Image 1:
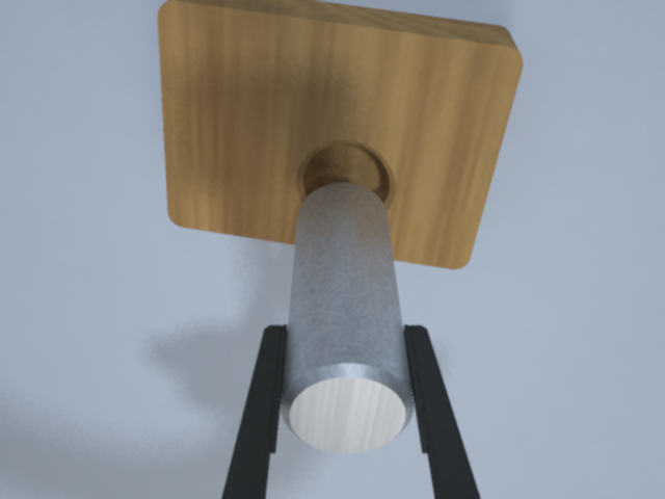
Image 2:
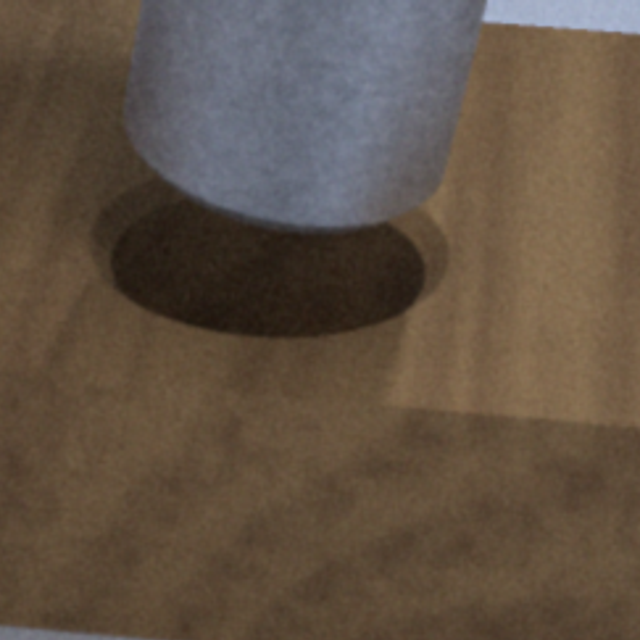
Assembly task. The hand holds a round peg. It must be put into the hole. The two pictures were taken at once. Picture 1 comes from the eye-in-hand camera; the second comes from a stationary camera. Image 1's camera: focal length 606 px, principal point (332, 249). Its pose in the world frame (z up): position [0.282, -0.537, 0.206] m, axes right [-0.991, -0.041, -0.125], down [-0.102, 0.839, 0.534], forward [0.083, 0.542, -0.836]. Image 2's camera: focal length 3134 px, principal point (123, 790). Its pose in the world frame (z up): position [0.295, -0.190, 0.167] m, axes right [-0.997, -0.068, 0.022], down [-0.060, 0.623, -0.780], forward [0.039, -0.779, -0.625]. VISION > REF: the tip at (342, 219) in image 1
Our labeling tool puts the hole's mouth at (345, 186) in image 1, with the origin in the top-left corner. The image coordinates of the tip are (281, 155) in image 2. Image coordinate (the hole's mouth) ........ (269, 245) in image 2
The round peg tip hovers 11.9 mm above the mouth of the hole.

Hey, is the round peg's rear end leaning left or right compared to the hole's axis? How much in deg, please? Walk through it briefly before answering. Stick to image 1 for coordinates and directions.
Tip at (342, 219)
50 mm back along its center line: (345, 326)
If it were straight, that would be at (320, 317)
The difference has a component of 26.3 px right
At about 3.98 px/mm, that's 26.3 / 3.98 = 6.6 mm
Its rear end leans asin(6.6 / 50) = 8° that way, so its tip points left
So: 8 degrees right
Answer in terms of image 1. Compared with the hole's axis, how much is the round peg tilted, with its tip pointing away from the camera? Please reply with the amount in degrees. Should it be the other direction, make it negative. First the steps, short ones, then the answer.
Tip at (342, 219)
50 mm back along its center line: (345, 326)
If it were straight, that would be at (320, 317)
The difference has a component of 3.9 px farther from the camera
At about 3.08 px/mm, that's 3.9 / 3.08 = 1.3 mm
Its rear end leans asin(1.3 / 50) = 1° that way, so its tip points closer to the camera
So: -1
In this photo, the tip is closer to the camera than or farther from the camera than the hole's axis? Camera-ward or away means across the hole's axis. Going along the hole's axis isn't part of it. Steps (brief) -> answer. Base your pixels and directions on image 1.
Image 1: tip at (342, 219), hole at (345, 186)
Image 2: tip at (281, 155), hole at (269, 245)
Let g be the gap along the axis, d the offset away from image 1's camera, and s the offset to the right in image 1
s ≈ 1.4 mm
In image 1 it looks 10.2 mm out along the axis: 0.46 g + 0.89 d - 0.01 s = 10.2
In image 2 it looks 7.8 mm out along the axis: 0.88 g - 0.48 d - 0.07 s = 7.8
Solving: g = 11.9 mm, d = 5.3 mm
So: farther
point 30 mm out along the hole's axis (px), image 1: (334, 233)
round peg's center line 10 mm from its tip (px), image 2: (302, 54)
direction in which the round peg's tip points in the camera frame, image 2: [-0.15, 0.74, 0.66]
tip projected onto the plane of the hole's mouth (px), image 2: (274, 275)
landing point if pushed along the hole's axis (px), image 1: (346, 201)
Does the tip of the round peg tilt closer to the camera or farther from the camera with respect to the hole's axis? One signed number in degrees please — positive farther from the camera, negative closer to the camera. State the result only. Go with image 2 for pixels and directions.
3
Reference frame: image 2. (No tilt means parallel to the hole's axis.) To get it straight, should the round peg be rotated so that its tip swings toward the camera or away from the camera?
Toward the camera
